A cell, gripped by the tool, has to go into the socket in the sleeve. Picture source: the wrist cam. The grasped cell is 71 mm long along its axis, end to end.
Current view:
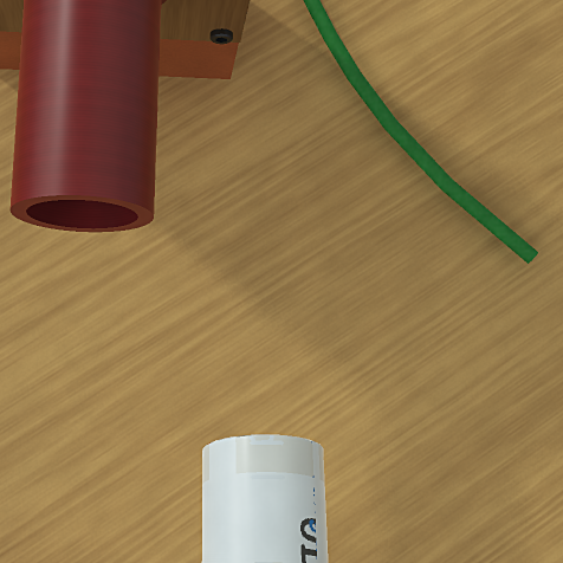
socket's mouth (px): [82, 214]
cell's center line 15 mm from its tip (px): [264, 536]
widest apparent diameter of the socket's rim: 112 px
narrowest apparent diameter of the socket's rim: 28 px
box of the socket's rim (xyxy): [26, 199, 137, 228]
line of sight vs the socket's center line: 75°
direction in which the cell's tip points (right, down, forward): [0.00, -0.91, 0.42]
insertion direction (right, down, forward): [0.02, -0.97, 0.23]
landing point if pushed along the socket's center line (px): [265, 201]

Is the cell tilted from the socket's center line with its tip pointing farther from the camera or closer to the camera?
farther

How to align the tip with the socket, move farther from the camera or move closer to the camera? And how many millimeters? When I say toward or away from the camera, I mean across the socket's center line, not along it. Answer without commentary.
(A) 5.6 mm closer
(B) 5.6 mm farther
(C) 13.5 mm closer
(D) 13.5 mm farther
D

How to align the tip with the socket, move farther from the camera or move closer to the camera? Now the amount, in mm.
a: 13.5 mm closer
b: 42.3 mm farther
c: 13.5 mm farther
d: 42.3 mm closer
c

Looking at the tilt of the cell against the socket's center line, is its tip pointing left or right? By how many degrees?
left, 1°

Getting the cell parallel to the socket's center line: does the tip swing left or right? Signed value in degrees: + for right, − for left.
1
